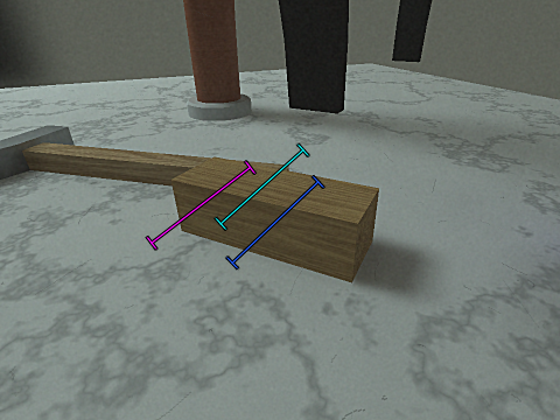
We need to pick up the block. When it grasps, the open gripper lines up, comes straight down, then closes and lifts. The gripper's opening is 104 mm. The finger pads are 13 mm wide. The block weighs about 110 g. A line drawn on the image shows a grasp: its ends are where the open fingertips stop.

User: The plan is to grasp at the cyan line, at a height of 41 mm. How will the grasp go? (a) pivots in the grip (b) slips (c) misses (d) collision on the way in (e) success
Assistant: c
